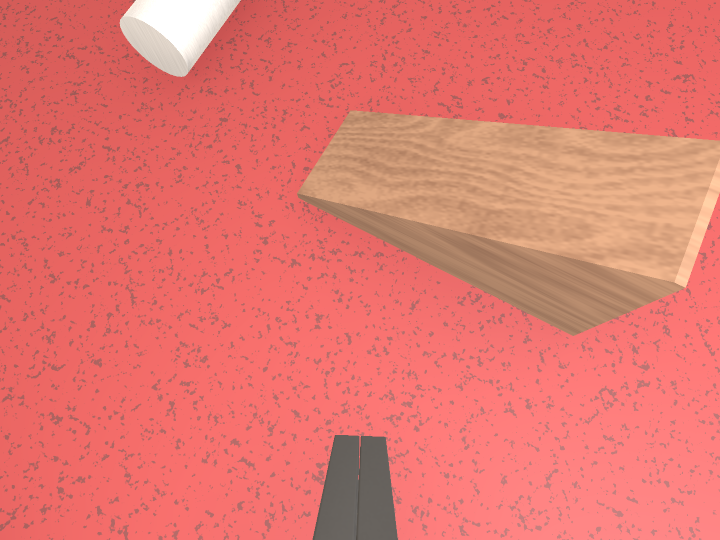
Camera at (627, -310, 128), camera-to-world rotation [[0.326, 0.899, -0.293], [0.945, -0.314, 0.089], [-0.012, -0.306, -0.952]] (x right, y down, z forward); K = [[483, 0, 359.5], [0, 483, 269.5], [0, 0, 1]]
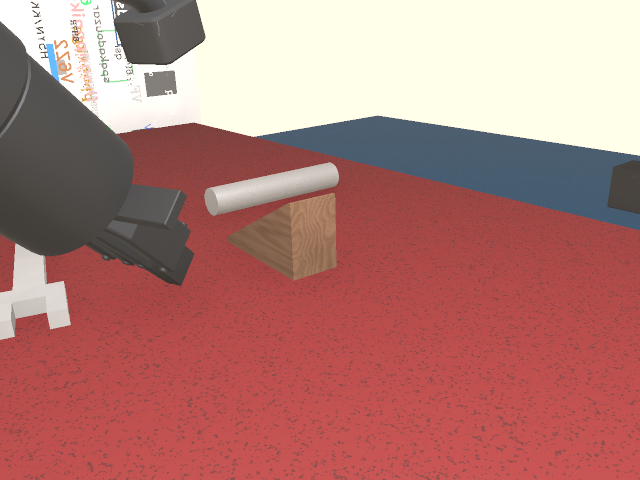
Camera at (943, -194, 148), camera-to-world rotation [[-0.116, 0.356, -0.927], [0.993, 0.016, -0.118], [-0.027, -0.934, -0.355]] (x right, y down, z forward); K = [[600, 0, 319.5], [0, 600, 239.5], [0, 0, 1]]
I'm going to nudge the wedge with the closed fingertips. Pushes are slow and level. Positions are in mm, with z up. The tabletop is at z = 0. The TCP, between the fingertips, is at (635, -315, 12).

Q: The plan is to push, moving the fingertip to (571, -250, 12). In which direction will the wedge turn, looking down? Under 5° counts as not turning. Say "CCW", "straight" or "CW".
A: CW
